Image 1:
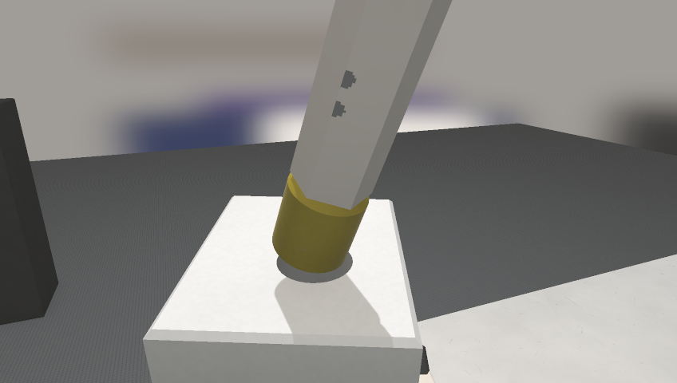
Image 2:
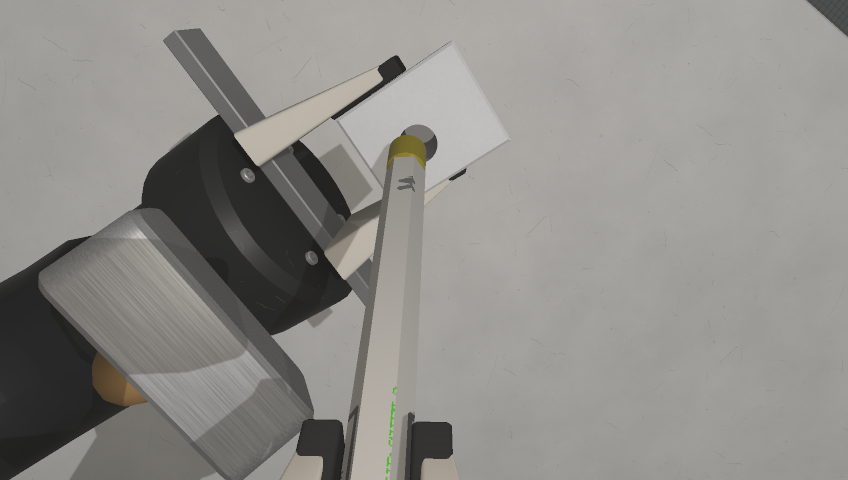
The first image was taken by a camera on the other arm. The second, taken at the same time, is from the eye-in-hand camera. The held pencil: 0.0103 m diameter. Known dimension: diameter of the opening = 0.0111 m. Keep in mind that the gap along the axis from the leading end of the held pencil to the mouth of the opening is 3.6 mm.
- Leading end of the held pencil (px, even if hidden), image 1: (308, 249)
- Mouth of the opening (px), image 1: (314, 260)
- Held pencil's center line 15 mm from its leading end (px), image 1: (339, 158)
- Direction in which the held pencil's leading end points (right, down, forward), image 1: [-0.28, 0.78, 0.56]
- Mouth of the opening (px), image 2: (417, 144)
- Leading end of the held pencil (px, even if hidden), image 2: (407, 150)
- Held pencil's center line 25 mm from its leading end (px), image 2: (402, 201)
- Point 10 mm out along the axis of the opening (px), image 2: (417, 150)
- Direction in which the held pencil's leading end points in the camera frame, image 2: [0.03, -0.63, 0.78]
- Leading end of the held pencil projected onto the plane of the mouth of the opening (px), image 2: (408, 147)
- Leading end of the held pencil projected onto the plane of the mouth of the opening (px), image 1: (308, 271)
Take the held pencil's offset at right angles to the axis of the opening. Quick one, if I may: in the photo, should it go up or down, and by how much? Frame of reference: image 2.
Up, 1 mm
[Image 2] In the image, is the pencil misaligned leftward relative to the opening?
Yes
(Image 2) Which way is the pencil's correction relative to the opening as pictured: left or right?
Right
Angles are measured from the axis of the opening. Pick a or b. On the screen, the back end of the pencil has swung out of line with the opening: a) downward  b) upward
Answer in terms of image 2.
a
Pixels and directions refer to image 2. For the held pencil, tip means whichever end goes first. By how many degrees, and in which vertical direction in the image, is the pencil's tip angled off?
19.4° up
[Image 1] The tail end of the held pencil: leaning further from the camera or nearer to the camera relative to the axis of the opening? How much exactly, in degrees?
12.9° nearer
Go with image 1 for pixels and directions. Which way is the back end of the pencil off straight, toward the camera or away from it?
Toward the camera, by 12.9°.
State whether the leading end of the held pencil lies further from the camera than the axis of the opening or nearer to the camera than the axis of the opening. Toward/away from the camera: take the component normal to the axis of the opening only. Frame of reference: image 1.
Nearer
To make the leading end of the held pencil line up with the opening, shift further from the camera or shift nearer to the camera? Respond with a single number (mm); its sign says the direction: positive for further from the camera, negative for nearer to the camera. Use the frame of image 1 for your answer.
3
